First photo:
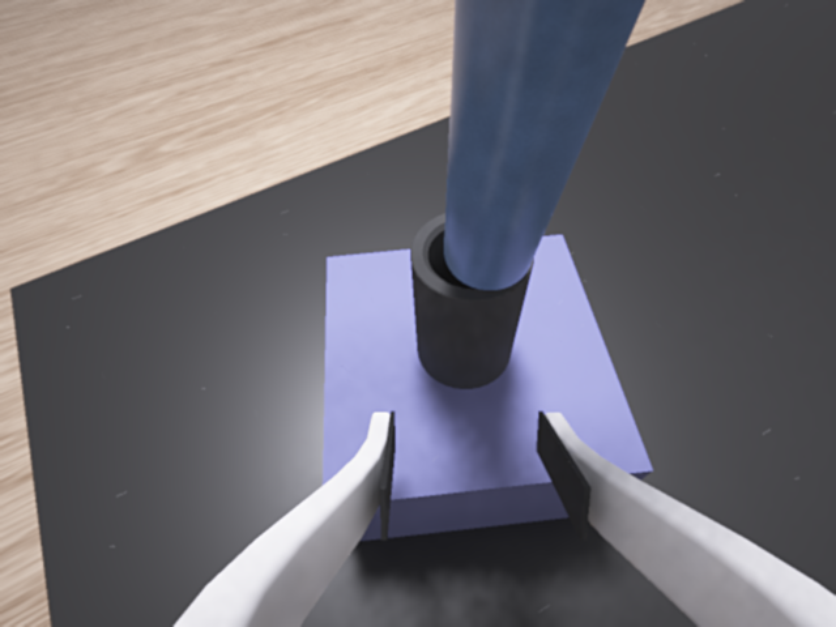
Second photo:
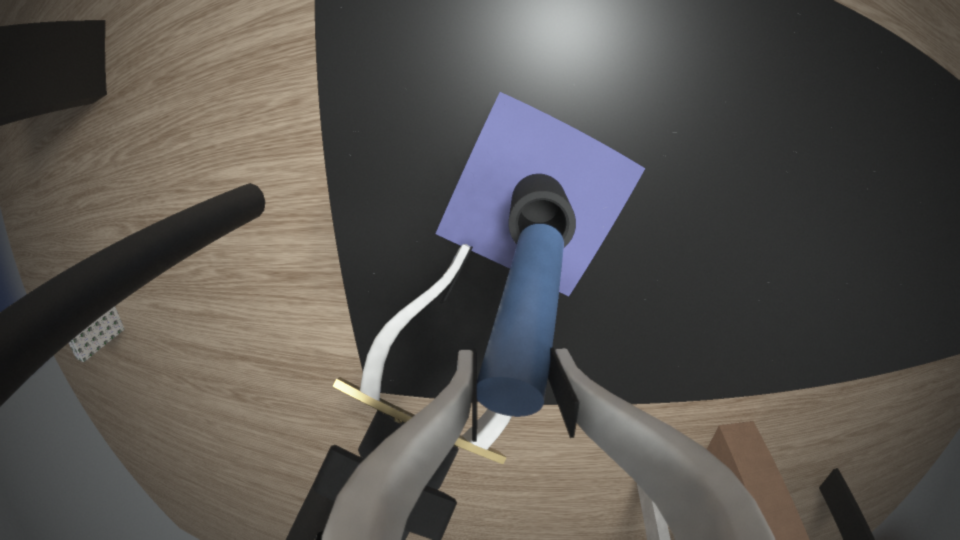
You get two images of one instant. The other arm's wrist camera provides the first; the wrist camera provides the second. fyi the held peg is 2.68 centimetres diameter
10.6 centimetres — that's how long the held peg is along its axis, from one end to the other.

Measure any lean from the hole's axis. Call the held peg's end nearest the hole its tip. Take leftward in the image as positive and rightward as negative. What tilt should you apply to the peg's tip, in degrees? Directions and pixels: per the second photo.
9.5°

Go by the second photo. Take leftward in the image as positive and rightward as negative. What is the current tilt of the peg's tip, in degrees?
-9.5°

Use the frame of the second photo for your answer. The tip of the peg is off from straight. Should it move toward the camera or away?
away

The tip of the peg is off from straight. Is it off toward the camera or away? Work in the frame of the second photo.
toward

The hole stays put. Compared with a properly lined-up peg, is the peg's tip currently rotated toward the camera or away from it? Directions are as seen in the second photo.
The tip is rotated 11.6° toward the camera.

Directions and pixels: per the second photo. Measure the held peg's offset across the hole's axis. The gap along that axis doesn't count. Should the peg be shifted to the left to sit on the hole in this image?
No

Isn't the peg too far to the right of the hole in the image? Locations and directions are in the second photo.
No

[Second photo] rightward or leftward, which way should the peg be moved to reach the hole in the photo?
rightward

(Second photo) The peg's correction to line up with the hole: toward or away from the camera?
Toward

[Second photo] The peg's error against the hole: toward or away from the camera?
Away

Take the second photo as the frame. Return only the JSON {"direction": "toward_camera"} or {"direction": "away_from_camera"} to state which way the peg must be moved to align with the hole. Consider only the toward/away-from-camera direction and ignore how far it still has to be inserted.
{"direction": "toward_camera"}
